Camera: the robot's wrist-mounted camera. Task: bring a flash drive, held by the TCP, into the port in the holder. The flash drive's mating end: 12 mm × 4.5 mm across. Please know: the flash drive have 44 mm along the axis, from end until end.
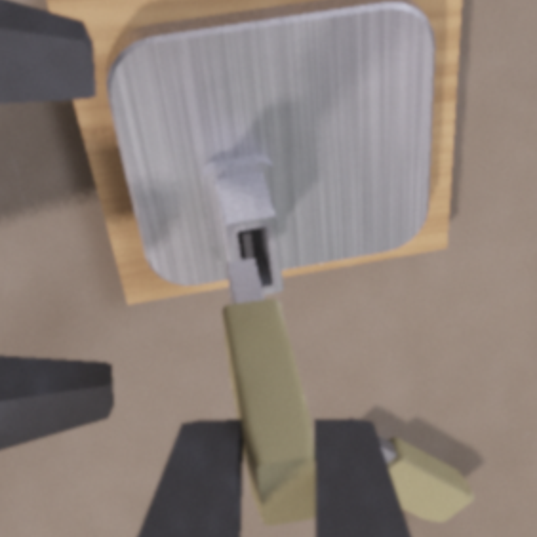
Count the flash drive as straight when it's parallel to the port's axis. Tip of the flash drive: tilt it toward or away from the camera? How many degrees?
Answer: Toward, 3°

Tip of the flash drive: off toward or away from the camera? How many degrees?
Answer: Away, 3°

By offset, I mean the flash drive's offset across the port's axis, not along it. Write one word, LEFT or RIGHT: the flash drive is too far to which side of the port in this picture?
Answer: LEFT

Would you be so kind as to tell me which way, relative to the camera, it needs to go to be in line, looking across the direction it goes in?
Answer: Away from the camera
